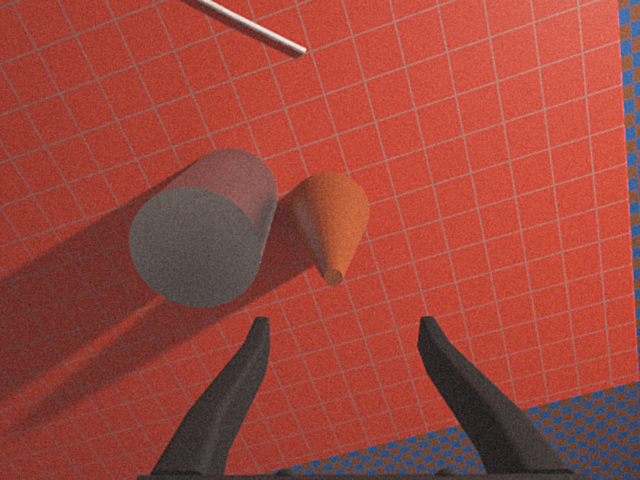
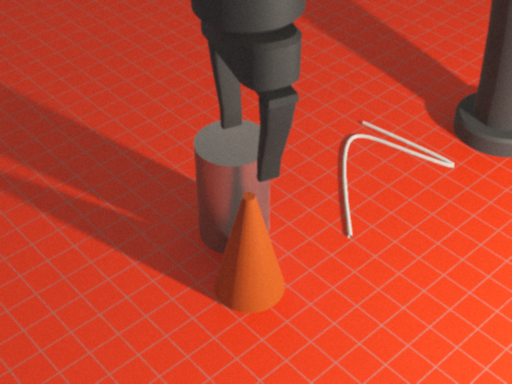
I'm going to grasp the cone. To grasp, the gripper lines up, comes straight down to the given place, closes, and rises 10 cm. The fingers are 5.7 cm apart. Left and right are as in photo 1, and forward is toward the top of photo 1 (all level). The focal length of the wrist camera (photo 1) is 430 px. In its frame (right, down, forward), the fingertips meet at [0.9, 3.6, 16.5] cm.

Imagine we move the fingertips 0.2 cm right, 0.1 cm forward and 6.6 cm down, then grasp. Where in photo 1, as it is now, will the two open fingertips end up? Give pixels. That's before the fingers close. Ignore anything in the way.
[286, 259] and [394, 259]

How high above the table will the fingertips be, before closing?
7.6 cm

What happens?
It's held firmly, and lifts cleanly.

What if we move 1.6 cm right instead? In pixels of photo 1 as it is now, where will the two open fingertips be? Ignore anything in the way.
[312, 333] and [460, 332]

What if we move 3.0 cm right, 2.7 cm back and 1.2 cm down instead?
[345, 370] and [476, 369]

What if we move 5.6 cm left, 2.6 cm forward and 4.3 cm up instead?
[38, 344] and [252, 344]

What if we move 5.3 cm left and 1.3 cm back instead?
[137, 361] and [282, 361]
